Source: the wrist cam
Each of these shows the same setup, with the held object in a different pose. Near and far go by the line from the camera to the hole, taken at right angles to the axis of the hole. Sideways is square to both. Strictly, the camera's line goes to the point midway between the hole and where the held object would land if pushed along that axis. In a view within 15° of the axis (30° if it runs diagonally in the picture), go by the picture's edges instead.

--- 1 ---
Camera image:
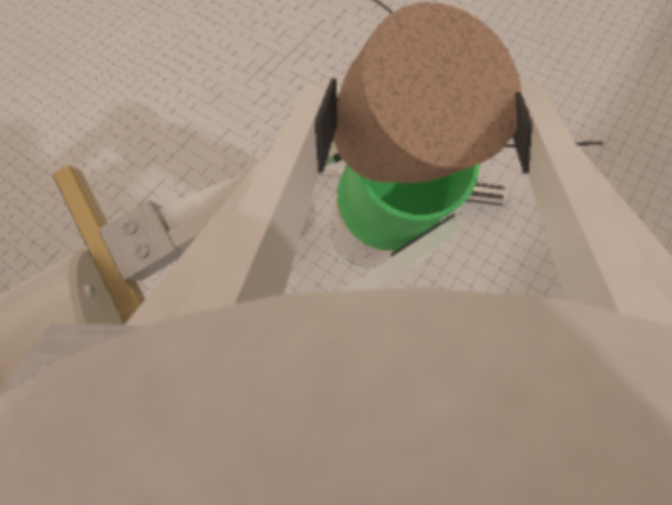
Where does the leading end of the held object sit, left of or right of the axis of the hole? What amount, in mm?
11.1 mm left
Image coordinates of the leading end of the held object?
[381, 131]
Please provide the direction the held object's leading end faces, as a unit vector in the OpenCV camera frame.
[-0.34, 0.33, 0.88]

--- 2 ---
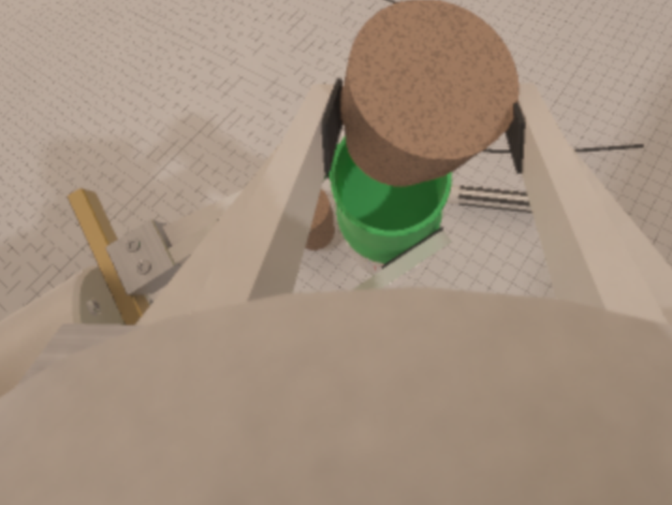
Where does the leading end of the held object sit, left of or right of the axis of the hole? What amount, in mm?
1.1 mm right
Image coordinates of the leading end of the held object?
[396, 135]
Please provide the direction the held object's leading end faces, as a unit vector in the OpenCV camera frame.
[-0.18, 0.40, 0.90]
